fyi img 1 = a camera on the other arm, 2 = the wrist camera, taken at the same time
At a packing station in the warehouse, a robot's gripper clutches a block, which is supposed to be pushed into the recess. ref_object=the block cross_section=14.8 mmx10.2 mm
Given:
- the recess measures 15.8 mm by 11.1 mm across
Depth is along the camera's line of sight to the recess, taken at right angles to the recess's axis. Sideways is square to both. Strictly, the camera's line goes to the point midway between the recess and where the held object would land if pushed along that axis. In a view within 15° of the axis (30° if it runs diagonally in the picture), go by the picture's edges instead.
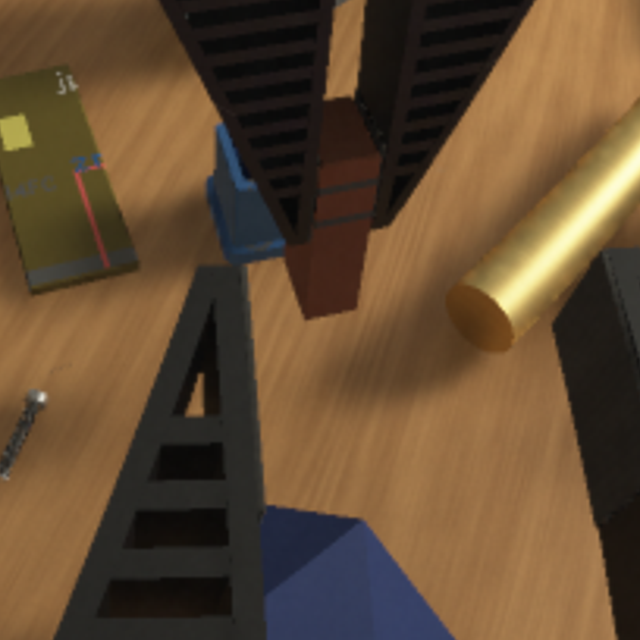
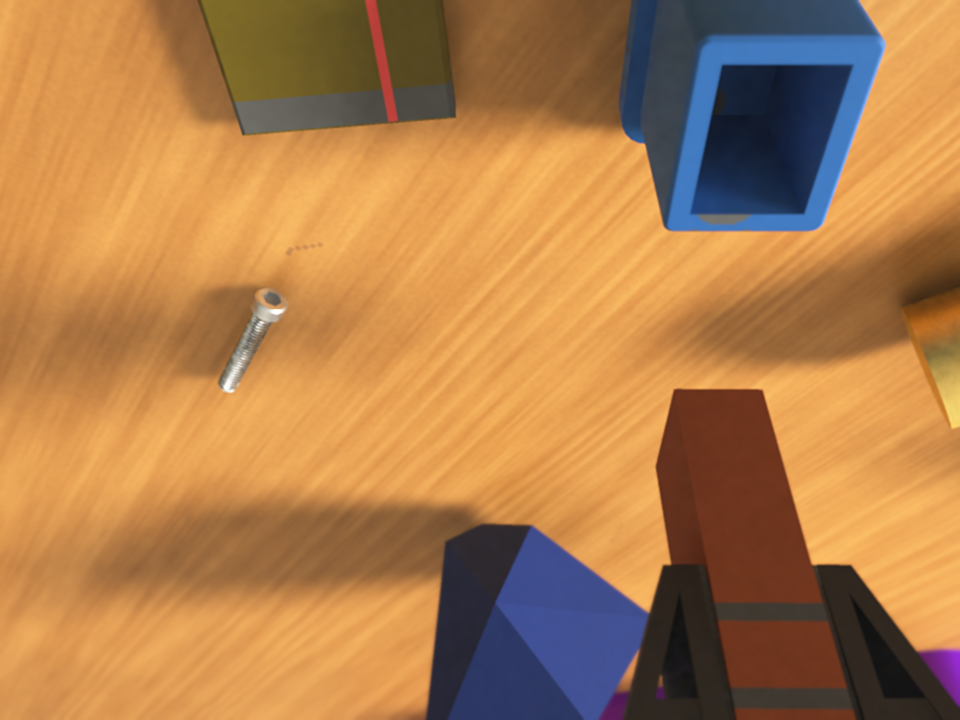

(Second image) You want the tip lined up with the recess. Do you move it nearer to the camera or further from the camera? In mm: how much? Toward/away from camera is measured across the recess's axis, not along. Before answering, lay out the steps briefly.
The second image: tip at (705, 427), recess at (765, 144)
The first image: tip at (319, 286), recess at (260, 150)
Let g be the gap along the axis, d the offset away from the second image's camera, and s the offset to the right in the second image
s ≈ -13.4 mm
In the second image it looks 28.4 mm out along the axis: 0.6 g + 0.79 d + 0.1 s = 28.4
In the first image it looks -25.4 mm out along the axis: 0.69 g - 0.56 d + 0.46 s = -25.4
Solving: g = 1.7 mm, d = 36.4 mm
Answer: 36.4 mm nearer

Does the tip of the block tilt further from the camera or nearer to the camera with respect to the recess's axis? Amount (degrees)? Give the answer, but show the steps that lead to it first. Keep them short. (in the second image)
Tip at (705, 427)
30 mm back along its center line: (756, 664)
If it were straight, that would be at (758, 665)
The difference has a component of 1.0 px nearer to the camera
At about 4.44 px/mm, that's 1.0 / 4.44 = 0.2 mm
Its rear end leans asin(0.2 / 30) = 0° that way
Answer: 0°

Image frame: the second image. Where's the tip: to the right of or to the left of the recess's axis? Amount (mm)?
13.4 mm left

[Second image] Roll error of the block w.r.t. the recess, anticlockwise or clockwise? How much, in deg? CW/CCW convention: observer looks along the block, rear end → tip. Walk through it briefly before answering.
Across its tip, its midline runs from (667, 427) to (744, 427)
Matched to the recess, that would run from (667, 427) to (744, 427)
So it's rolled about 0°
Answer: 0°
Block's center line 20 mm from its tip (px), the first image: (327, 218)
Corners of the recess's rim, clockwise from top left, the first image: (226, 128), (275, 120), (295, 172), (244, 181)
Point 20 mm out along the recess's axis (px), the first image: (263, 81)
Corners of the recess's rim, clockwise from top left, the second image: (721, 64), (853, 64), (804, 214), (689, 214)
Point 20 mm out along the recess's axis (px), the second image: (824, 294)
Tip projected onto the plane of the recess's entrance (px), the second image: (703, 416)
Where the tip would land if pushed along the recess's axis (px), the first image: (318, 291)

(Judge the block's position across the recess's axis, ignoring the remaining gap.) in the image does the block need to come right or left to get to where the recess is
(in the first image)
left
